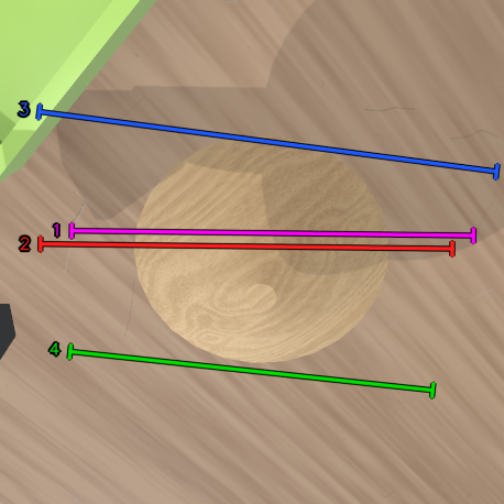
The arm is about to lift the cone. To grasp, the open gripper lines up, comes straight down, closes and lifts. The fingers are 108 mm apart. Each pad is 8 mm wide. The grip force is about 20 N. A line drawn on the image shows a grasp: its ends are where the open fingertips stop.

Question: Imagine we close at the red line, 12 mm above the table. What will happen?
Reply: It slips out of the fingers as they lift.
